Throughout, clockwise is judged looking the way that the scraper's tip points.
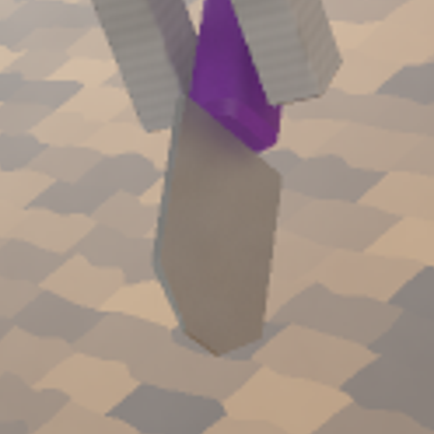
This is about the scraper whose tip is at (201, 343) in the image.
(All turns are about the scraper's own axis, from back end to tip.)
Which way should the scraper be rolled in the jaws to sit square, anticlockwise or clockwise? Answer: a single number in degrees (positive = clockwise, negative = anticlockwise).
-13
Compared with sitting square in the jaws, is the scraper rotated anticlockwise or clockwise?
Clockwise
